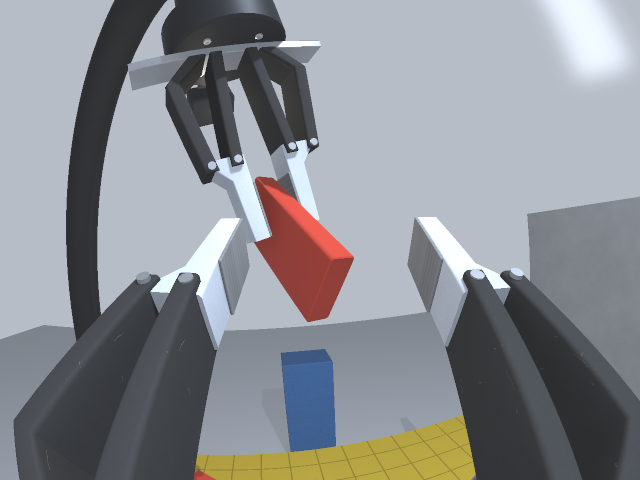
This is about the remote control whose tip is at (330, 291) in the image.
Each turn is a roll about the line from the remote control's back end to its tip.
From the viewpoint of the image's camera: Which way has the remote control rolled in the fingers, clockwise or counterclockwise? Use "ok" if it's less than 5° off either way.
Clockwise

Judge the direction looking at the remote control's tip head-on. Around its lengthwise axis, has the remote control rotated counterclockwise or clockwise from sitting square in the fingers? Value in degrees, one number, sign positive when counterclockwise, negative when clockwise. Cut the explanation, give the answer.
-20

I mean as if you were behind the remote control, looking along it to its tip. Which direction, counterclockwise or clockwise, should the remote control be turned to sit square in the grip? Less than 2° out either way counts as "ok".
Clockwise
